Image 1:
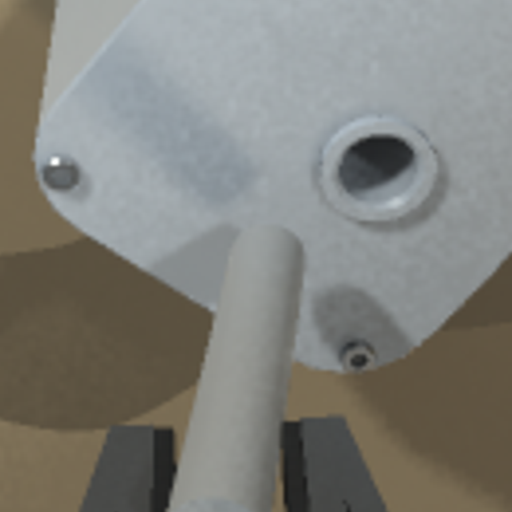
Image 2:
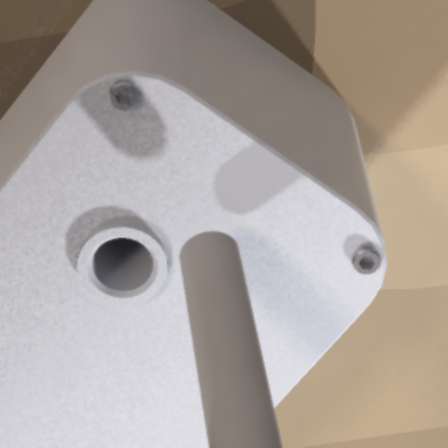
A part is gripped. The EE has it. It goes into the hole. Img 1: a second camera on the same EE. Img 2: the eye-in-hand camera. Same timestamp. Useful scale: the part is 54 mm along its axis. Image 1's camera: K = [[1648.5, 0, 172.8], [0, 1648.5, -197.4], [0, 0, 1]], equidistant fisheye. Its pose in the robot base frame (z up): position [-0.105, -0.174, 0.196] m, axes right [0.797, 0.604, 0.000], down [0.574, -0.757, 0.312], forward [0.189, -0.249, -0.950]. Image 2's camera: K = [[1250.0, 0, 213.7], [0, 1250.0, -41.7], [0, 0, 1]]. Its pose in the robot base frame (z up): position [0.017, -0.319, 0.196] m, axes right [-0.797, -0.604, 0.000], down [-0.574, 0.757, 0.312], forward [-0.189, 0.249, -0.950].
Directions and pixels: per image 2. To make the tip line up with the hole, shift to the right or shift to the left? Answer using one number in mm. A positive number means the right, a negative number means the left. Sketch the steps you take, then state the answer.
Tip at (209, 255), hole at (122, 267)
Gap along the axis ≈ 7.1 mm
Pushed straight in, it lands at (209, 227)
Its miss has a component of 84.2 px to the right
Scale that way ≈ 7.14 px/mm
Offset = 84.2 / 7.14 = 11.8 mm
Answer: -11.8

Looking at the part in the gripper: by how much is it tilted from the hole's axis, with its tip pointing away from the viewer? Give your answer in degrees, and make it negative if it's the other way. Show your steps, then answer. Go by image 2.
If it were straight, the part would be seen about 32° from end-on
It's seen about 41° from end-on
Its back end leans 41 - 32 = 9° away from the viewer, so its tip points toward the viewer
Answer: -9

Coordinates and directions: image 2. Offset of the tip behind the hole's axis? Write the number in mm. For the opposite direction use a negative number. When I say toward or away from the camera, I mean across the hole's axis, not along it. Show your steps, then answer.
Image 2: tip at (209, 255), hole at (122, 267)
Image 1: tip at (267, 258), hole at (378, 172)
Let g be the gap along the axis, d the offset away from image 2's camera, and s the offset to the right in image 2
s ≈ 11.8 mm
In image 2 it looks -2.9 mm out along the axis: 0.53 g + 0.84 d - 0.05 s = -2.9
In image 1 it looks 6.5 mm out along the axis: 0.53 g - 0.81 d - 0.26 s = 6.5
Solving: g = 7.1 mm, d = -7.2 mm
Answer: -7.2

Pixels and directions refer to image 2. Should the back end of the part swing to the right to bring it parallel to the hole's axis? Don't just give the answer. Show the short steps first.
Tip at (209, 255)
30 mm back along its center line: (242, 432)
If it were straight, that would be at (208, 400)
The difference has a component of 37.5 px to the right
At about 8.92 px/mm, that's 37.5 / 8.92 = 4.2 mm
Its back end leans asin(4.2 / 30) = 8° that way, so its tip points to the left
Answer: No
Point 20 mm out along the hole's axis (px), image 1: (401, 276)
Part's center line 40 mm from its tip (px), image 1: (231, 451)
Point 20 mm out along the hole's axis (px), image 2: (111, 354)
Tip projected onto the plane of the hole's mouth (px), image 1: (264, 222)
